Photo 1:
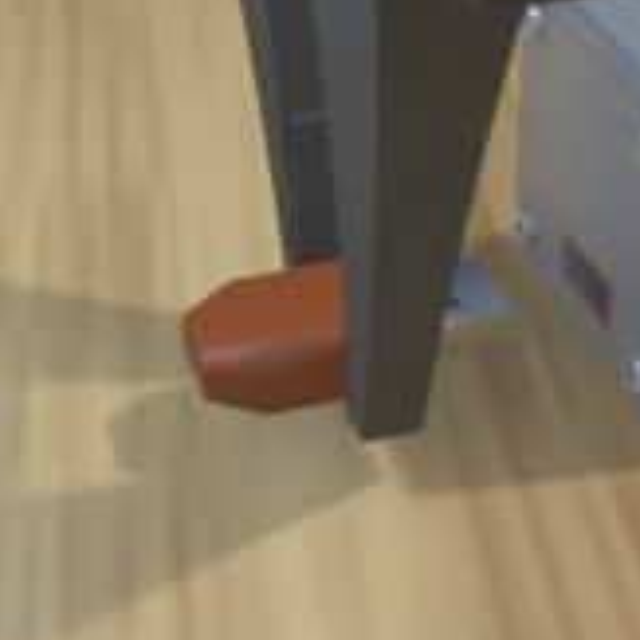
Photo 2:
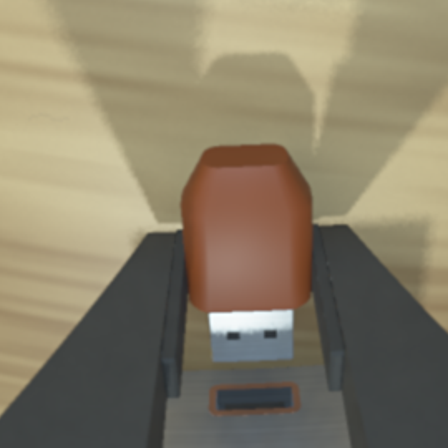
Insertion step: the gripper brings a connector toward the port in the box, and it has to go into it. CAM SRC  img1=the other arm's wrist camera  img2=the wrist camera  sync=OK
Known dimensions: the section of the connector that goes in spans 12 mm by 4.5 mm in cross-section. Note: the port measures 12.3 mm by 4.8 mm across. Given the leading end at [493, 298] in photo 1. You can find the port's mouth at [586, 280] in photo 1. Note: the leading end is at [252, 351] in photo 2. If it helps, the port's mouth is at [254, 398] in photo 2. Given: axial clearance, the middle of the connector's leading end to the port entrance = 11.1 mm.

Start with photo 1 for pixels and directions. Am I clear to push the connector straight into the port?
Yes. It's lined up and straight, so slide it straight in.

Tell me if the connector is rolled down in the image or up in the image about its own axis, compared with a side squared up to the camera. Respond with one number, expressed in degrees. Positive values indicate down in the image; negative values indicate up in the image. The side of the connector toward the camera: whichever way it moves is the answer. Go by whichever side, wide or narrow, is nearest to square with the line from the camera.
36
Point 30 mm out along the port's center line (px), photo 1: [329, 330]
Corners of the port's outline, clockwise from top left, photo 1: [566, 235], [610, 291], [608, 327], [564, 270]
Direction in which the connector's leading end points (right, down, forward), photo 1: [0.97, -0.19, 0.17]
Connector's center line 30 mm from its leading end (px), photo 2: [245, 183]
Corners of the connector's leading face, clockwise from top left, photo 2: [212, 343], [291, 339], [293, 359], [212, 363]
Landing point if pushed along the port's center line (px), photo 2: [254, 398]
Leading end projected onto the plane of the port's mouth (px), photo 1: [586, 280]
